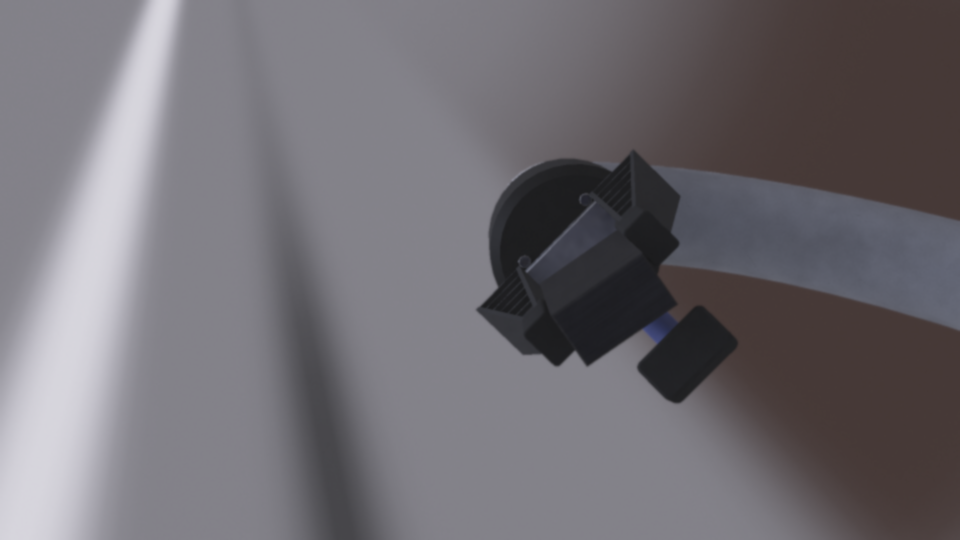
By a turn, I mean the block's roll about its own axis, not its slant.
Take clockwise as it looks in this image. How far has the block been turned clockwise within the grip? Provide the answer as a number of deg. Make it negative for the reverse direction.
11
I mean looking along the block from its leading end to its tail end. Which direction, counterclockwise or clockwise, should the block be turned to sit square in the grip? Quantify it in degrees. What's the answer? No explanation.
11° counterclockwise
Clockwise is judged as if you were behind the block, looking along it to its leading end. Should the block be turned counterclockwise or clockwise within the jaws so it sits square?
clockwise
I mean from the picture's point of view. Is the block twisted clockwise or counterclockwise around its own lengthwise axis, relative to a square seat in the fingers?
clockwise
